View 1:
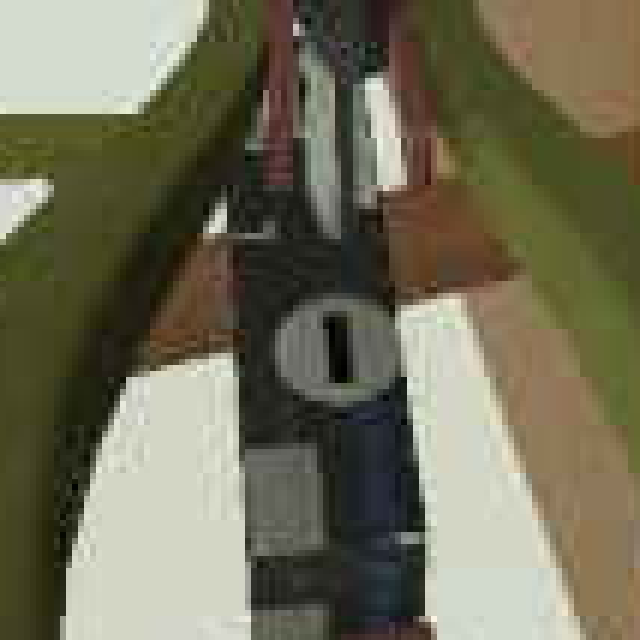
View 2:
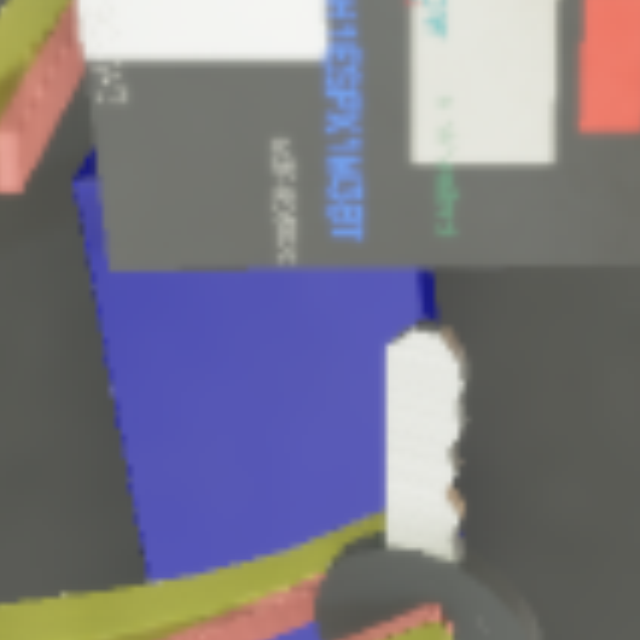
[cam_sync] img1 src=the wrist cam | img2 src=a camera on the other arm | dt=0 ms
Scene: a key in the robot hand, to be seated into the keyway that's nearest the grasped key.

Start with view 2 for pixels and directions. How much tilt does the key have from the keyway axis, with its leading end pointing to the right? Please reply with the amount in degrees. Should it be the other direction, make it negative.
1
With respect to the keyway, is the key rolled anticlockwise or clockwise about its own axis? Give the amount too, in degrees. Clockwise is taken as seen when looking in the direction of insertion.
Anticlockwise, 21 degrees
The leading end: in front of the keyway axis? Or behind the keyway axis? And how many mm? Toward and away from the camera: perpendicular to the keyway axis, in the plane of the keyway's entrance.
In front, 0.4 mm
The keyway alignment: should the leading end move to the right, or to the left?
Left
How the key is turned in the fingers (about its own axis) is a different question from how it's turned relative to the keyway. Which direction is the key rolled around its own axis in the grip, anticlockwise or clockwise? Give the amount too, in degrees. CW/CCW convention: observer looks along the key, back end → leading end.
Anticlockwise, 25 degrees
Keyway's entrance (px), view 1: (338, 348)
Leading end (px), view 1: (331, 225)
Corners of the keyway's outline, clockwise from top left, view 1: (322, 315), (346, 314), (354, 382), (330, 384)
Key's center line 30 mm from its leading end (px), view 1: (323, 38)
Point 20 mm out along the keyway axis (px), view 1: (339, 238)
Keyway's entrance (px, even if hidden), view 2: (380, 194)
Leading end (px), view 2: (430, 327)
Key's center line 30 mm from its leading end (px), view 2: (427, 548)
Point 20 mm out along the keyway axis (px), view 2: (384, 353)
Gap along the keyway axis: 16.3 mm
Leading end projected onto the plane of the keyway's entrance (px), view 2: (429, 196)
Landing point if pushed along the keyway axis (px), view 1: (331, 314)
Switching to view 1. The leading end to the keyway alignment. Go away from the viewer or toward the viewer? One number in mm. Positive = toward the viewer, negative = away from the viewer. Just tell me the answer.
4.7
